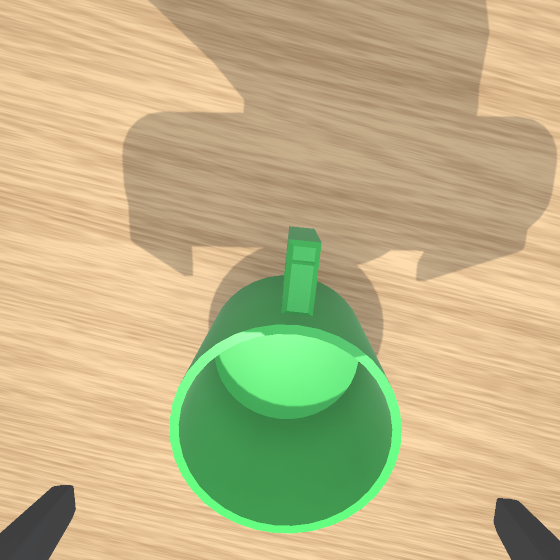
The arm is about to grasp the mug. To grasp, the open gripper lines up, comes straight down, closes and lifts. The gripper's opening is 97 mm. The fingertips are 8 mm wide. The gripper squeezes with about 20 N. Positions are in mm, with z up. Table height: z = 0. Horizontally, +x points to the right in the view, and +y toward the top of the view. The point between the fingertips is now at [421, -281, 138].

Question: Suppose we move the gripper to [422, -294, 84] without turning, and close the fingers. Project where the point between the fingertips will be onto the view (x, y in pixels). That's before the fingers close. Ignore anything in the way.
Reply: [289, 426]

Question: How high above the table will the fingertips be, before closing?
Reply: 84 mm

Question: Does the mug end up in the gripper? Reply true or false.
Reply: false

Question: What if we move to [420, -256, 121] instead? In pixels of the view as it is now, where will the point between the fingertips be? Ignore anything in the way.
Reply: [280, 370]
